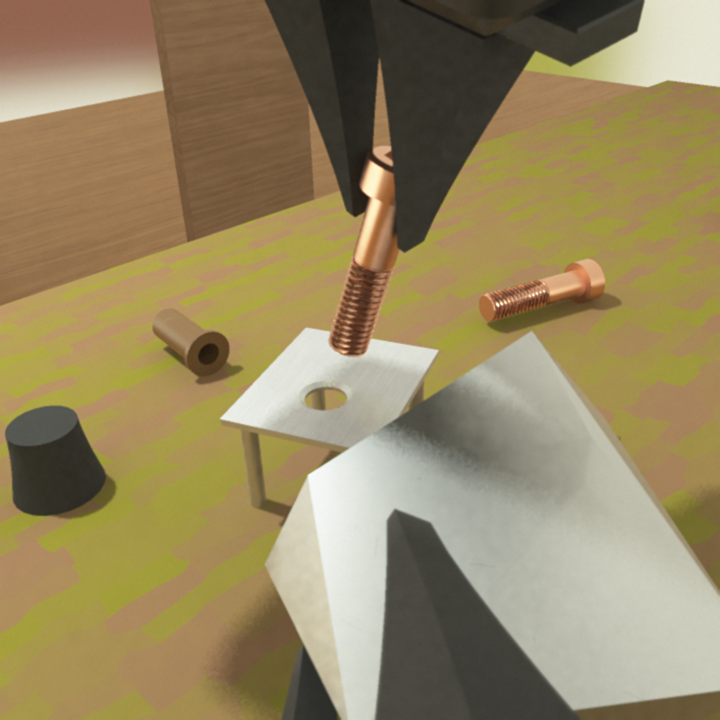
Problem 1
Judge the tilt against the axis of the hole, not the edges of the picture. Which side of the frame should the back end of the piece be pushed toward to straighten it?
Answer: Left

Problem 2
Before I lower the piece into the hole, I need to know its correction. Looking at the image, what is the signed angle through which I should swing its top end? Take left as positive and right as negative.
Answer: 16.4°

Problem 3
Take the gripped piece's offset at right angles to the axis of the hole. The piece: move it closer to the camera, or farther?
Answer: Closer

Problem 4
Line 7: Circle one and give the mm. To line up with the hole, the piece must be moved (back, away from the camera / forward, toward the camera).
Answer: Forward, toward the camera, 5.0 mm

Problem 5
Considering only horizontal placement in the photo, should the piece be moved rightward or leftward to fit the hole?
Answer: It should be moved leftward.

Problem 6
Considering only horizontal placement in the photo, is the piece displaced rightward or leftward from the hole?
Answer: It's displaced rightward.

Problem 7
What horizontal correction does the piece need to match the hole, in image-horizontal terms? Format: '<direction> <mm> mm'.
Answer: left 7.2 mm

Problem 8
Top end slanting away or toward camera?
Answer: toward
